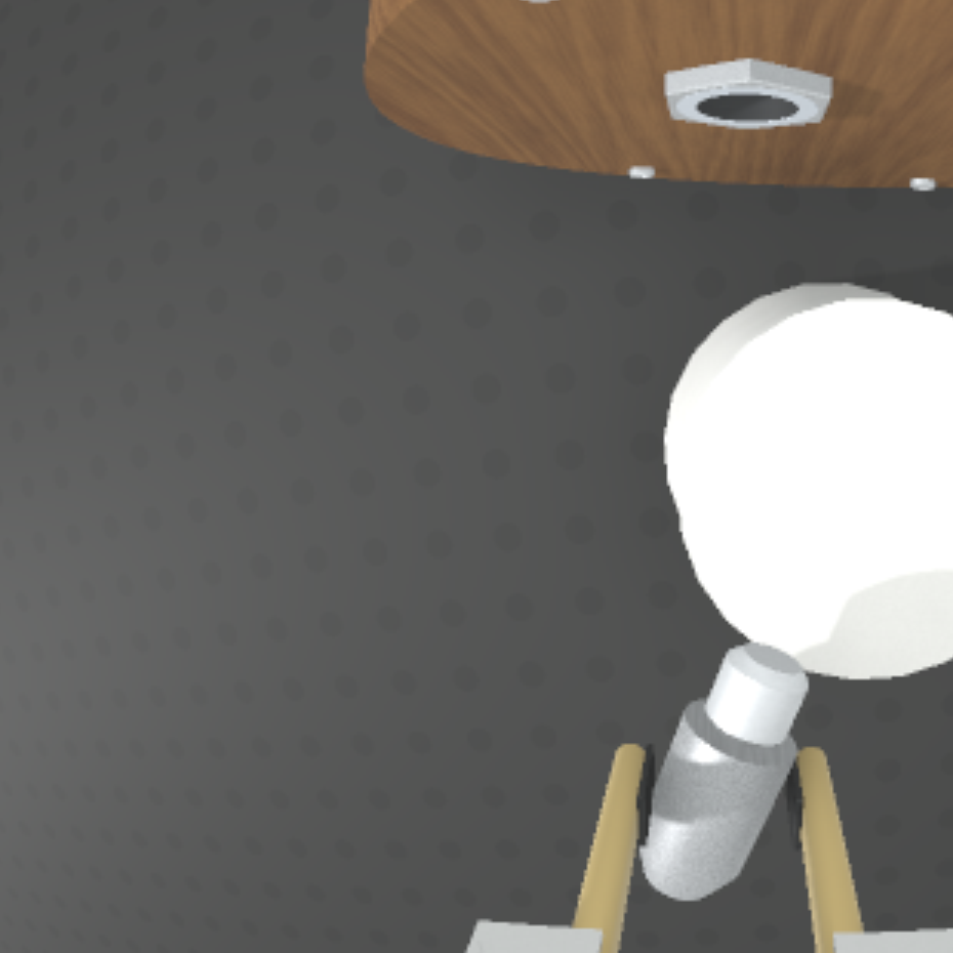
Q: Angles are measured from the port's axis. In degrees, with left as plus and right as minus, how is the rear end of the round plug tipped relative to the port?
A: +19.5°
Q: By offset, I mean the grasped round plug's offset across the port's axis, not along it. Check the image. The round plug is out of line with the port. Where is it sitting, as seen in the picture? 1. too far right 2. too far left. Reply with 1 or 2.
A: 1
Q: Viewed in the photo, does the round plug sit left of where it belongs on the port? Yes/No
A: No
